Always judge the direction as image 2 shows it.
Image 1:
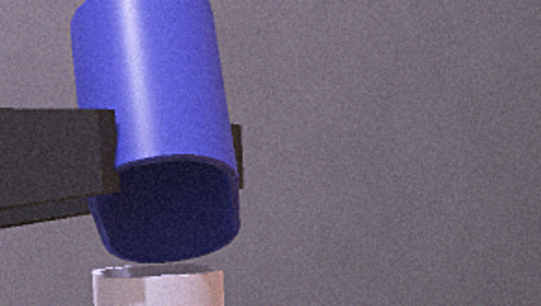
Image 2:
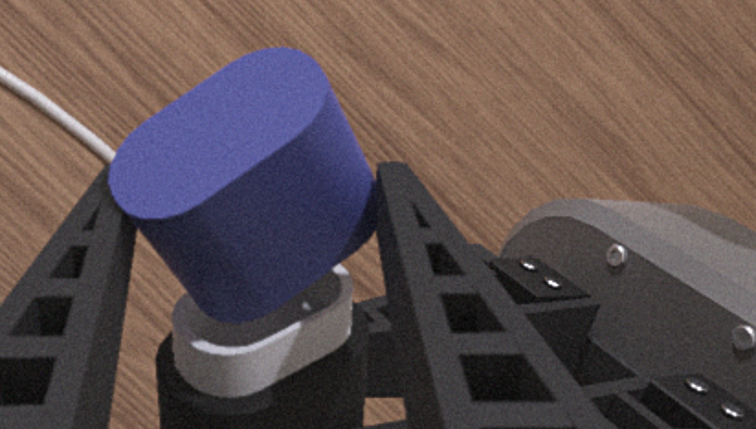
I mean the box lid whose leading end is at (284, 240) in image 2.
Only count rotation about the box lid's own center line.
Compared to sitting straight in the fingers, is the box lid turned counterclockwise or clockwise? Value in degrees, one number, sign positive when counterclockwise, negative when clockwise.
28

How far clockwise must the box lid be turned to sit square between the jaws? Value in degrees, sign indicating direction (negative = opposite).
28

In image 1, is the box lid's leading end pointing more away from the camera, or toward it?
toward
